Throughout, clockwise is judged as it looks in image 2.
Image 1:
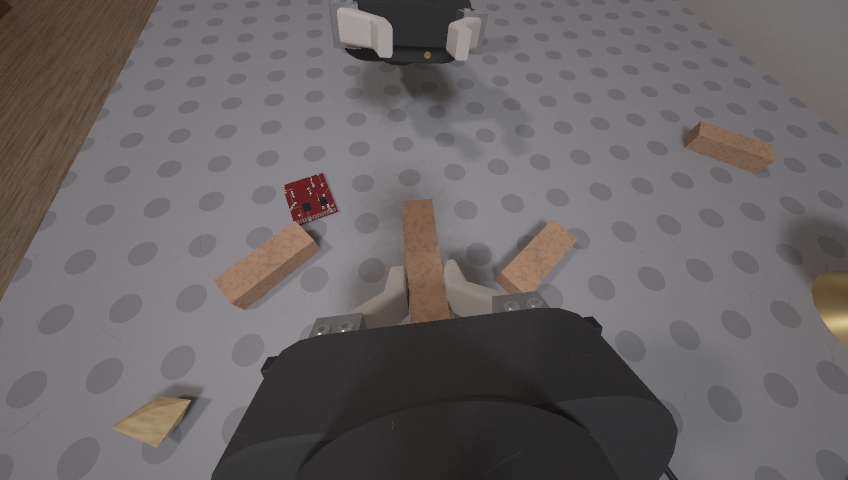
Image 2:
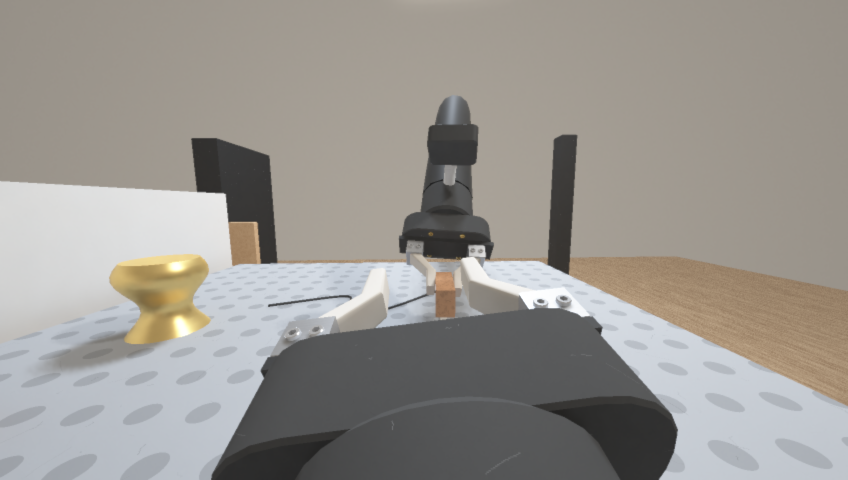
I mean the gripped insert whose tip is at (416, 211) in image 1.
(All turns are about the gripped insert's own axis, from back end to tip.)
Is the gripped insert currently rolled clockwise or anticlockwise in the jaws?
Anticlockwise

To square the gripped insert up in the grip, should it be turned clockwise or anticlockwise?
Clockwise
